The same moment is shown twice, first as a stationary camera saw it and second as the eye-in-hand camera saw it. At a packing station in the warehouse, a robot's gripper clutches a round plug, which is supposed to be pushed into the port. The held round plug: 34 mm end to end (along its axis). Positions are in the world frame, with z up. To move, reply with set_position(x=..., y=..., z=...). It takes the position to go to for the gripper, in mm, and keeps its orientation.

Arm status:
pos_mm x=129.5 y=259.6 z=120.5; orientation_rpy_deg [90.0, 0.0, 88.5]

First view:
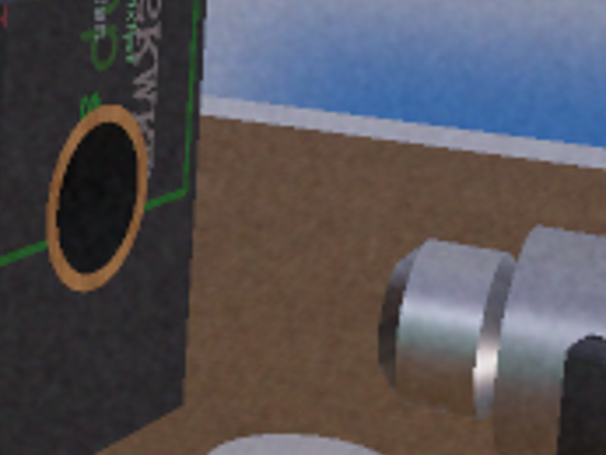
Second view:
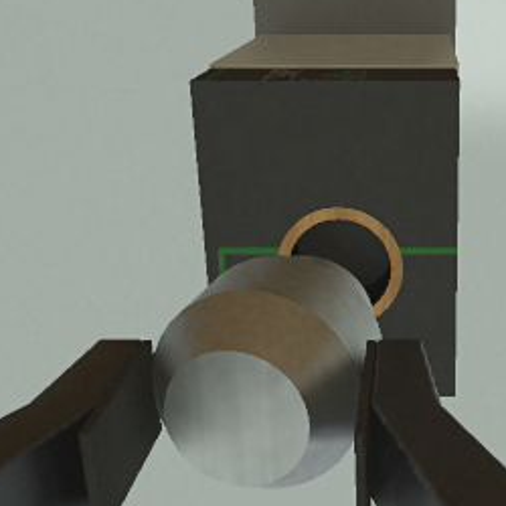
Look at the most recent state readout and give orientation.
[90.0, 0.0, 88.5]

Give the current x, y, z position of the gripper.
x=129.5 y=259.6 z=120.5

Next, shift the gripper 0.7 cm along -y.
set_position(x=129.5, y=252.6, z=120.5)
